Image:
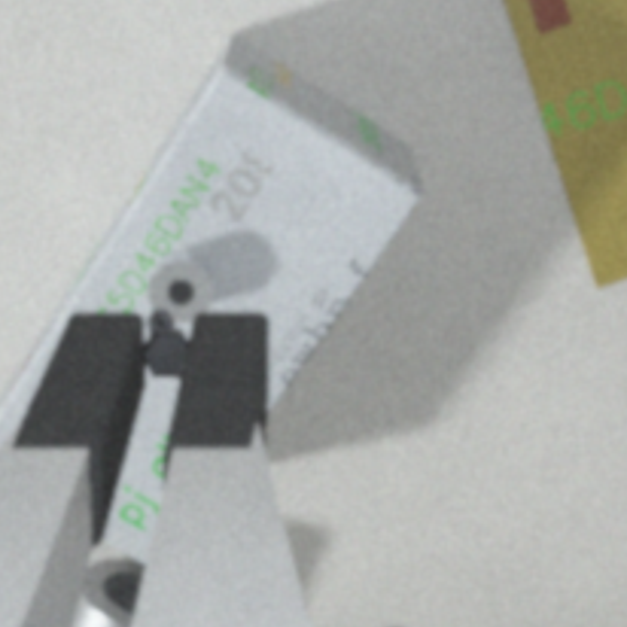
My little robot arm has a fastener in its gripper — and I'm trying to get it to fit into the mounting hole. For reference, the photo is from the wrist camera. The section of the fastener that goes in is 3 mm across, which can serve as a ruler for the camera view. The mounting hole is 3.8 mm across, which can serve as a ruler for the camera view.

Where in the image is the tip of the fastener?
[160, 321]
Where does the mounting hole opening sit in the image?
[180, 292]
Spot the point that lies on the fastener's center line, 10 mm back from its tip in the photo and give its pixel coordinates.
[164, 339]
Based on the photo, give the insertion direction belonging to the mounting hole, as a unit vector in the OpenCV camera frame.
[0.00, -0.26, 0.97]
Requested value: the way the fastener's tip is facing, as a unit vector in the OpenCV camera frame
[-0.16, -0.06, 0.99]
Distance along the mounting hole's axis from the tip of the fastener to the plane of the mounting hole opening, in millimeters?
25 mm
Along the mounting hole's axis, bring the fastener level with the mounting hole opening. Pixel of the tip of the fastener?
[181, 248]
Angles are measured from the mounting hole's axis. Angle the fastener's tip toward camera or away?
toward
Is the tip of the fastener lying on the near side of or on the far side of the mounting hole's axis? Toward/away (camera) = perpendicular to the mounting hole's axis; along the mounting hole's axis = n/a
Near side
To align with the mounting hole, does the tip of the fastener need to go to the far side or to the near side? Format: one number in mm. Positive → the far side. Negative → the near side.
6
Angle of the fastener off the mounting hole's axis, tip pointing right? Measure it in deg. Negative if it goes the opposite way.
-6
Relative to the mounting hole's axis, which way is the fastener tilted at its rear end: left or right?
Right
